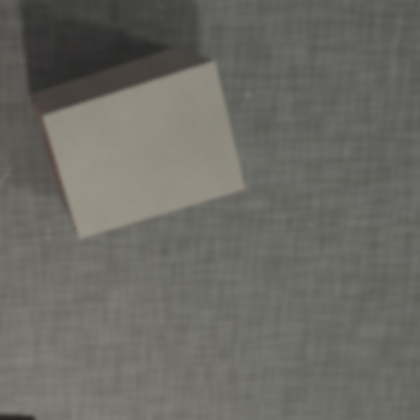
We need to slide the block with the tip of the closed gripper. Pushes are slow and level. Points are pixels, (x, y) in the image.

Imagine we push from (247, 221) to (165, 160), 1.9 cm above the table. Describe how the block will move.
It slides, and turns counterclockwise by about 20° (seen from above).
